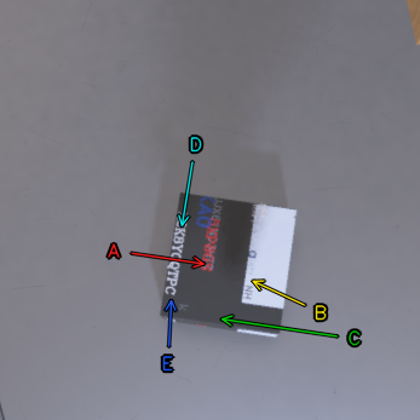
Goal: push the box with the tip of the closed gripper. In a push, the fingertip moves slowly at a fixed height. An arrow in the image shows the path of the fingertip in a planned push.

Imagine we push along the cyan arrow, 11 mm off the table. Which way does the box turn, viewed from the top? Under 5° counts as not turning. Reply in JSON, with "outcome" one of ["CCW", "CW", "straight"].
{"outcome": "CCW"}
